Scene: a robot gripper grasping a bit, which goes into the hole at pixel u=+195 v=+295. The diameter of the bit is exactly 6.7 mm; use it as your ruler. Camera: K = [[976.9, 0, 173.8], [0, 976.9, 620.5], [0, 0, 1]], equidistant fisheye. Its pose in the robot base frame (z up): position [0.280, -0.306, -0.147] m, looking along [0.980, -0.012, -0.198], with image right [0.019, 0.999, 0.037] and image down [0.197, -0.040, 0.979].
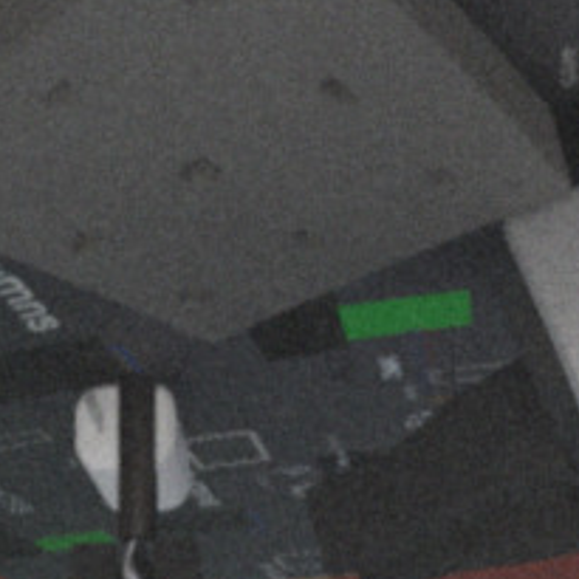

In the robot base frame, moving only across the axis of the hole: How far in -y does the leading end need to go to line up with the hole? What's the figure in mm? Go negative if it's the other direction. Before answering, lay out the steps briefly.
Move right ≈ 11.4 mm, along [0.01, 1.00, 0.00]
Move away from the camera ≈ 18.5 mm, along [1.00, -0.01, 0.00]
y: 11.4 × 1.0 + 18.5 × -0.01 = 11.2 mm
=> -11.2
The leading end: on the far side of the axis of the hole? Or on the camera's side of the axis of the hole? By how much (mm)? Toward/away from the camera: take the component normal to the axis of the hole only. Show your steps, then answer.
Leading end at (137, 378), hole at (195, 295)
Gap along the axis ≈ 27.1 mm
Pushed straight in, it lands at (133, 248)
Its miss has a component of 49.7 px towards the camera
Scale that way ≈ 2.68 px/mm
Offset = 49.7 / 2.68 = 18.5 mm
=> 18.5 mm to the camera's side
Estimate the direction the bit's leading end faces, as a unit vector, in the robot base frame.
[-0.03, 0.02, -1.00]
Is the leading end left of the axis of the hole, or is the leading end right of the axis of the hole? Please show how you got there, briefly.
Leading end at (137, 378), hole at (195, 295)
Gap along the axis ≈ 27.1 mm
Pushed straight in, it lands at (133, 248)
Its miss has a component of 59.4 px left
Scale that way ≈ 5.19 px/mm
Offset = 59.4 / 5.19 = 11.4 mm
=> left
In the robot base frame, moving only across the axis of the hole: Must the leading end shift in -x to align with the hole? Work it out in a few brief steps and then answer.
Move right ≈ 11.4 mm, along [0.01, 1.00, 0.00]
Move away from the camera ≈ 18.5 mm, along [1.00, -0.01, 0.00]
x: 11.4 × 0.01 + 18.5 × 1.0 = 18.6 mm
=> no
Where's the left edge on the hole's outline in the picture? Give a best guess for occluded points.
(178, 296)
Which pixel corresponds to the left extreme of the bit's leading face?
(121, 378)
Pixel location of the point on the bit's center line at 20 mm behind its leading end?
(137, 487)
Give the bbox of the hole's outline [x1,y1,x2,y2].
[178, 286, 212, 304]
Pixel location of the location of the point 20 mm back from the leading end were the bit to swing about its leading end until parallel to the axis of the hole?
(140, 486)
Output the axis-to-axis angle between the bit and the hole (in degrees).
2
